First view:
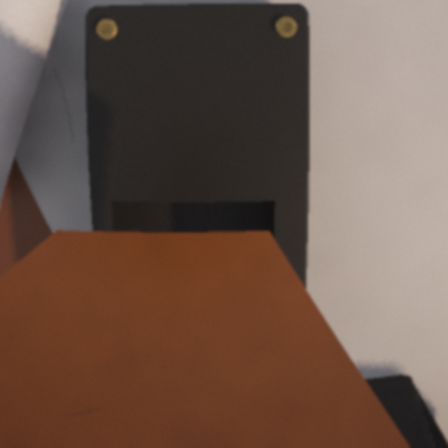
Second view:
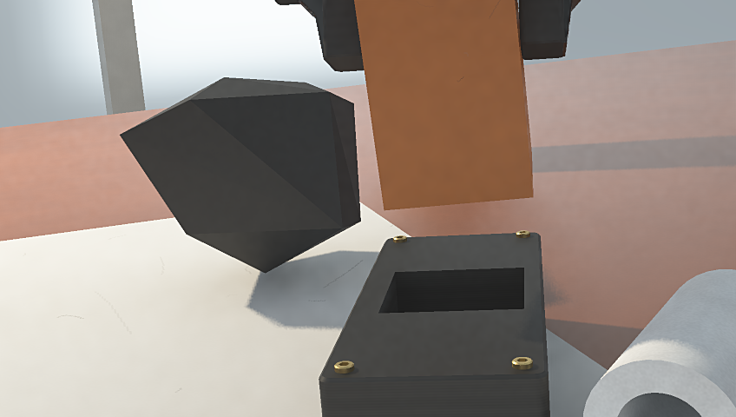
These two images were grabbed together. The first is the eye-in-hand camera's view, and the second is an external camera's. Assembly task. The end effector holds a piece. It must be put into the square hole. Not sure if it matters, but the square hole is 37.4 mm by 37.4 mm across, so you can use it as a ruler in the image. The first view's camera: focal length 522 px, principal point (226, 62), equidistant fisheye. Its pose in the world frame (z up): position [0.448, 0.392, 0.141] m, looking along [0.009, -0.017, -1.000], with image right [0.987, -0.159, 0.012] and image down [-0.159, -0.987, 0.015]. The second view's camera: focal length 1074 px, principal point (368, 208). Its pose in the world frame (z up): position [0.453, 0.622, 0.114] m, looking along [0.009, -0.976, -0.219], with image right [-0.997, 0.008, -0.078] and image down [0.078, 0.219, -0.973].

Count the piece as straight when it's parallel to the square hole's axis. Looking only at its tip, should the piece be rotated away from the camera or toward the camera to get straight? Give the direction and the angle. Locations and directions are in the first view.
Toward the camera, 6.8°
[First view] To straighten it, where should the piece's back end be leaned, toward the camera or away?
It should be leaned away from the camera.
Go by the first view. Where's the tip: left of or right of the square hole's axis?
left
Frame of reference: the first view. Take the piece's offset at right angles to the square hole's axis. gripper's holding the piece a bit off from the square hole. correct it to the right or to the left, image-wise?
to the right
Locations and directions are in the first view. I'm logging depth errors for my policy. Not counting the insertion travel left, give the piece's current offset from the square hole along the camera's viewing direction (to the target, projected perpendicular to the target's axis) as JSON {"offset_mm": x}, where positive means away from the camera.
{"offset_mm": -2.3}
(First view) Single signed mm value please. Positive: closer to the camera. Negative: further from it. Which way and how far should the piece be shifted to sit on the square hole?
-2.3
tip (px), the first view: (165, 330)
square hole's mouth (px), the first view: (194, 276)
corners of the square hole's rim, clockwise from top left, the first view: (111, 201), (275, 200), (272, 341), (121, 340)
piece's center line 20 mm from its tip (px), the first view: (157, 383)
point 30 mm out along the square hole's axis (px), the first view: (186, 342)
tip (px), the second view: (461, 180)
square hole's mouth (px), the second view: (455, 289)
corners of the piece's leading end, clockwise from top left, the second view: (399, 166), (532, 153), (533, 197), (384, 210)
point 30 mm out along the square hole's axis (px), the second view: (448, 181)
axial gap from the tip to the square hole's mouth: 30.7 mm
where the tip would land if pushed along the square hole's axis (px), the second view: (468, 292)
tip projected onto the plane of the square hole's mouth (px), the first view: (177, 265)
